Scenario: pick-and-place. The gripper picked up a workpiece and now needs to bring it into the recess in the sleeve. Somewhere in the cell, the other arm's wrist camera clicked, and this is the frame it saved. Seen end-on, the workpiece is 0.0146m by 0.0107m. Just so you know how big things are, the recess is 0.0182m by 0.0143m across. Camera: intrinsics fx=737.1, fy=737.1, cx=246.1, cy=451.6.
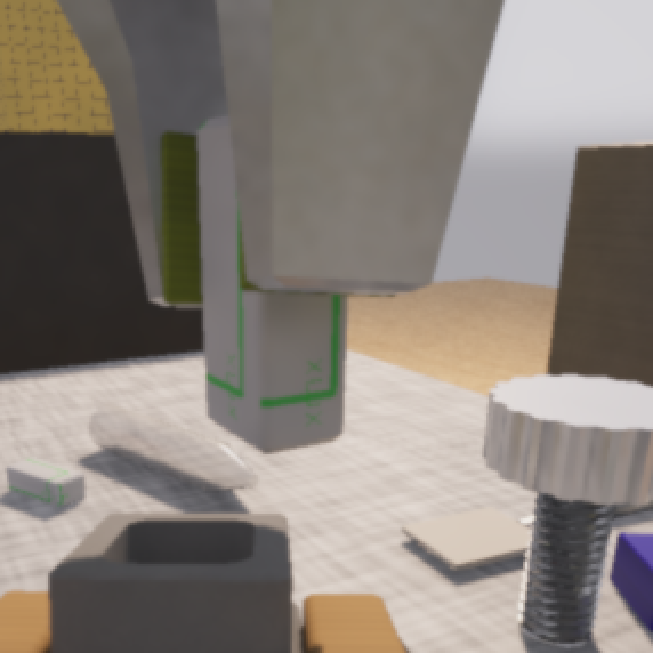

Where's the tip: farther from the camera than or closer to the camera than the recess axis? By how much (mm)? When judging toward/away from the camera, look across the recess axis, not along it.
8.4 mm farther

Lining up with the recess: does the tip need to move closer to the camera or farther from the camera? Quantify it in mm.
8.4 mm closer

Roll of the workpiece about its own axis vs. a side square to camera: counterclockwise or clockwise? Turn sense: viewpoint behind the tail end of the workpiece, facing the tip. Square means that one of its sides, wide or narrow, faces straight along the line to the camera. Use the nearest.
counterclockwise

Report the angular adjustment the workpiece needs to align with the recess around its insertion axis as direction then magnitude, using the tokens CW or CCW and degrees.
CW 29

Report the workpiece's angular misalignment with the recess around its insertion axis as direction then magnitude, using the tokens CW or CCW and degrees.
CCW 29

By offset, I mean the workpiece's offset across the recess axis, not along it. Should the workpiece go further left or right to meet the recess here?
left

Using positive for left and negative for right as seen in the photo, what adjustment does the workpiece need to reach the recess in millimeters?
+9.5 mm

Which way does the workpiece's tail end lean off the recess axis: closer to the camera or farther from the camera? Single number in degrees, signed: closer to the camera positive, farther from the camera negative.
13

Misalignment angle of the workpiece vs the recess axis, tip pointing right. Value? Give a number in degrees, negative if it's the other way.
1

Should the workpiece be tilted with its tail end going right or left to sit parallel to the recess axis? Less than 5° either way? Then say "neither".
neither

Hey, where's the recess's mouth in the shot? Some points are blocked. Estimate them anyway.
(184, 538)

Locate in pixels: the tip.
(272, 431)

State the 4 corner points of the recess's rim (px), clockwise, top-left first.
(132, 518), (256, 519), (252, 564), (94, 563)

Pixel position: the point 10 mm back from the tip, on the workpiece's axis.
(272, 343)

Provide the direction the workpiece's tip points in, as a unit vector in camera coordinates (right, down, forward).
[0.01, 0.94, 0.34]

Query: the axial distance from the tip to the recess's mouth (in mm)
10.1

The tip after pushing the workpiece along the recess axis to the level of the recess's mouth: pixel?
(272, 519)

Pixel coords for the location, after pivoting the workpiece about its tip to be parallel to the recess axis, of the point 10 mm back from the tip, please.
(272, 341)

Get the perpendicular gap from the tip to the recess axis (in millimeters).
12.6

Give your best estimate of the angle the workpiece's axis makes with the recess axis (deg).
13
